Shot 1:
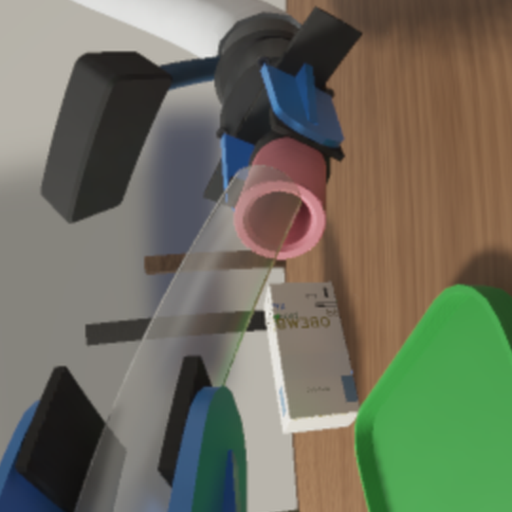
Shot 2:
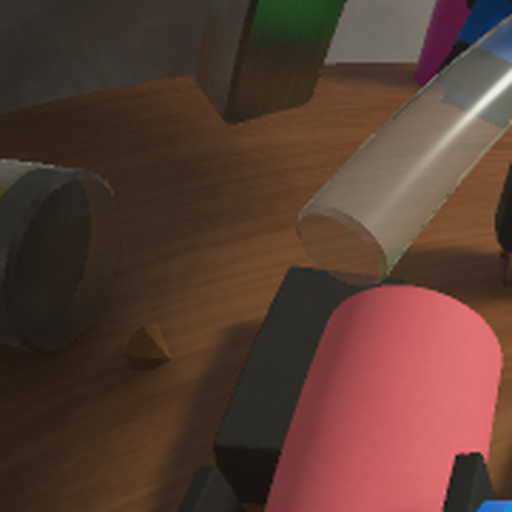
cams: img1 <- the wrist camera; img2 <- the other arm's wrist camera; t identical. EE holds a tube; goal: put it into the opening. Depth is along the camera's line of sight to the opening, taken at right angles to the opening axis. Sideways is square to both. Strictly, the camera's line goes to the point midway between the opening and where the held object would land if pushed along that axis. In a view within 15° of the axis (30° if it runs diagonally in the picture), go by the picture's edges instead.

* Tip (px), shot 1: [267, 191]
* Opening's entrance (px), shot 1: [279, 221]
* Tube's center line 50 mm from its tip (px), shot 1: [158, 425]
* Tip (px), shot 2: [337, 251]
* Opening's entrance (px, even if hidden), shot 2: [412, 351]
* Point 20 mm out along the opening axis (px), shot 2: [444, 246]
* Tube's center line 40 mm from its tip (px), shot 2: [489, 86]
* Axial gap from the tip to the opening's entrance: 11.7 mm
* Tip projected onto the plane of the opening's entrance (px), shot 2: [308, 315]
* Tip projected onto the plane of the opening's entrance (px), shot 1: [273, 169]
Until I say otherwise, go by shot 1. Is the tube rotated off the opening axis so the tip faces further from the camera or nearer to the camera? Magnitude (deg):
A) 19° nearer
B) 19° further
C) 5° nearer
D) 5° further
A
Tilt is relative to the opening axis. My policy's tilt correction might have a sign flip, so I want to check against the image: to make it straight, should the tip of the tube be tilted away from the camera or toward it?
The tip should be tilted away from the camera.
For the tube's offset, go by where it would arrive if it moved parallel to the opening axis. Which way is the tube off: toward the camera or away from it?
Toward the camera, 12.9 mm.
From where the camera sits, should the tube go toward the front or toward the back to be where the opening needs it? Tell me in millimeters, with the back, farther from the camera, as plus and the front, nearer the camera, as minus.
+12.9 mm
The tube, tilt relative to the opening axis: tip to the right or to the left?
Right
